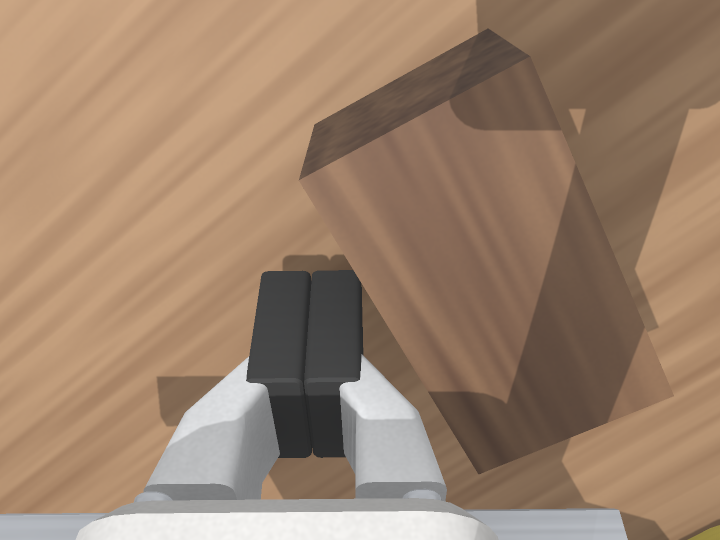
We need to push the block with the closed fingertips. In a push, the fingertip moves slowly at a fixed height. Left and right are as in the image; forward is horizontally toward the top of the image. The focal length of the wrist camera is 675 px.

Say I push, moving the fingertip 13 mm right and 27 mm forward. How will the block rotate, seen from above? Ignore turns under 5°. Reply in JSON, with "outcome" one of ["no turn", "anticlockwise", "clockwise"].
{"outcome": "clockwise"}
